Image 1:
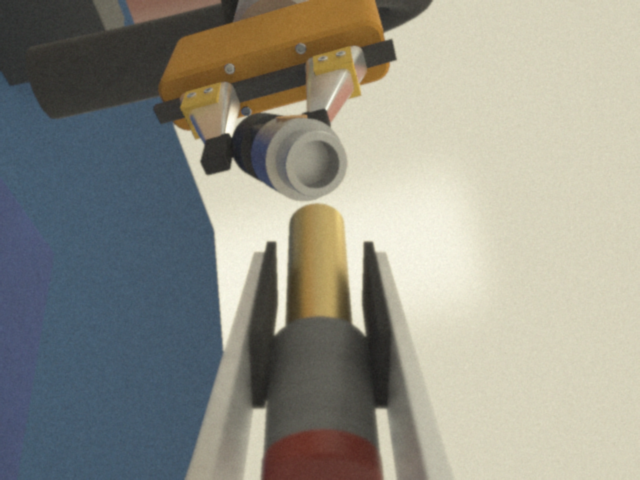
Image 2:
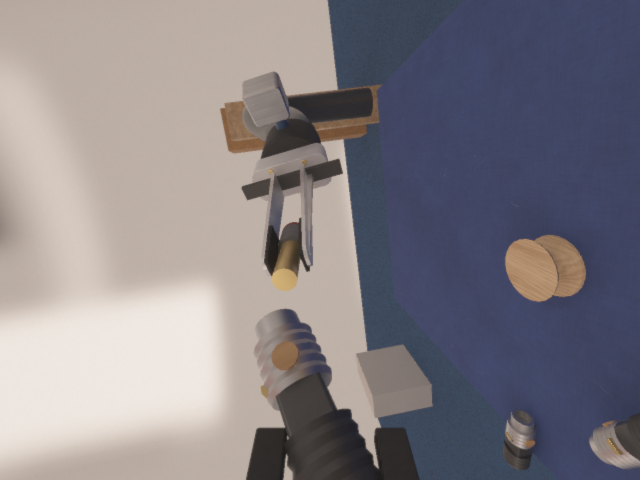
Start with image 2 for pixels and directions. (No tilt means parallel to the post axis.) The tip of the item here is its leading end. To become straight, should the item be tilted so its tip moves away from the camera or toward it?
It should be tilted so its tip moves away from the camera.
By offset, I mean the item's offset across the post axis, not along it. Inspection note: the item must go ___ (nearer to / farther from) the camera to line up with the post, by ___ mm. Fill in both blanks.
Nearer to, 2.6 mm
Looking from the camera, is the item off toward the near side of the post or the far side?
Far side
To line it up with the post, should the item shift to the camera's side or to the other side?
the camera's side
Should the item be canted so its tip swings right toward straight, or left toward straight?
Right
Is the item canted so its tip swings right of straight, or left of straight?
Left
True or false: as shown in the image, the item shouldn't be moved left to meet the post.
False
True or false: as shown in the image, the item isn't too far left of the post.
True
